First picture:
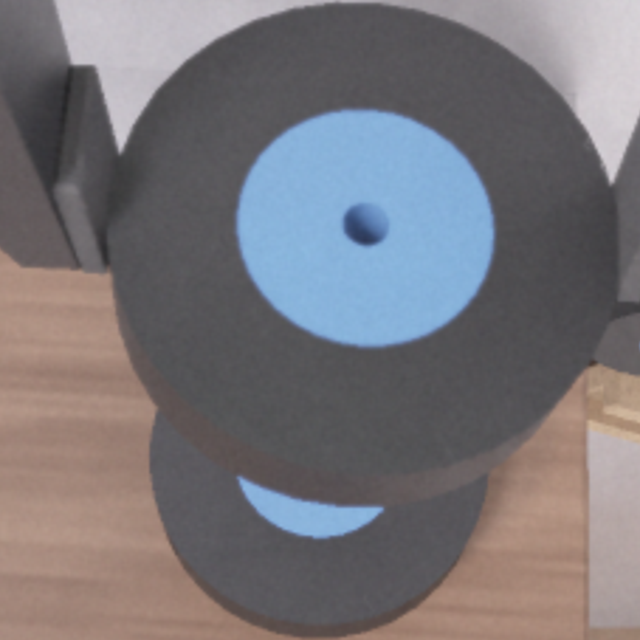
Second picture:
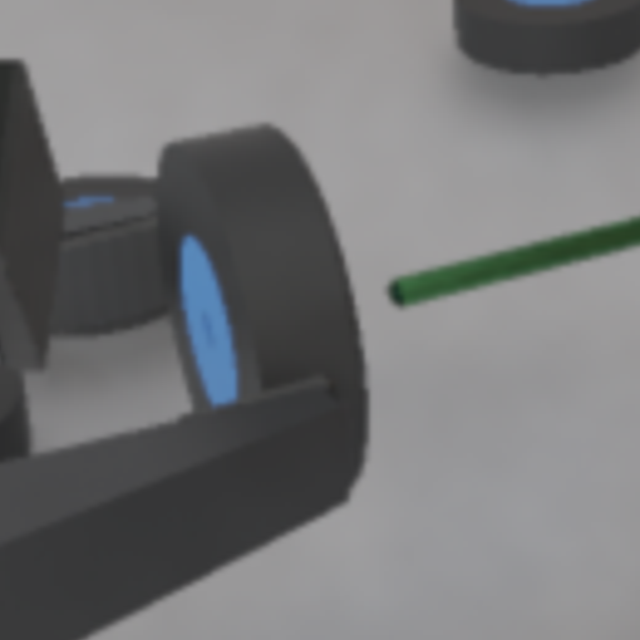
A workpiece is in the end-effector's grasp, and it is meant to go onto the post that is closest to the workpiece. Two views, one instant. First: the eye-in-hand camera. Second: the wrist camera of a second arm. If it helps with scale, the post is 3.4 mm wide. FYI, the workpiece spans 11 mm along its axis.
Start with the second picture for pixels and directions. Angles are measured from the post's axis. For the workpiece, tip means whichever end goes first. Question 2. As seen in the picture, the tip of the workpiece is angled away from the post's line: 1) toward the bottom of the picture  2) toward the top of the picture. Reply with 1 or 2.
1
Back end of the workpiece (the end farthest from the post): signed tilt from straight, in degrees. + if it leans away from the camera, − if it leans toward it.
3°
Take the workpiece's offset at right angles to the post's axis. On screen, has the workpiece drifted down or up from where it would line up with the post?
Up
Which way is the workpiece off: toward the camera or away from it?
Away from the camera, 1.2 mm.
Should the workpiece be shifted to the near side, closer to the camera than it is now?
Yes
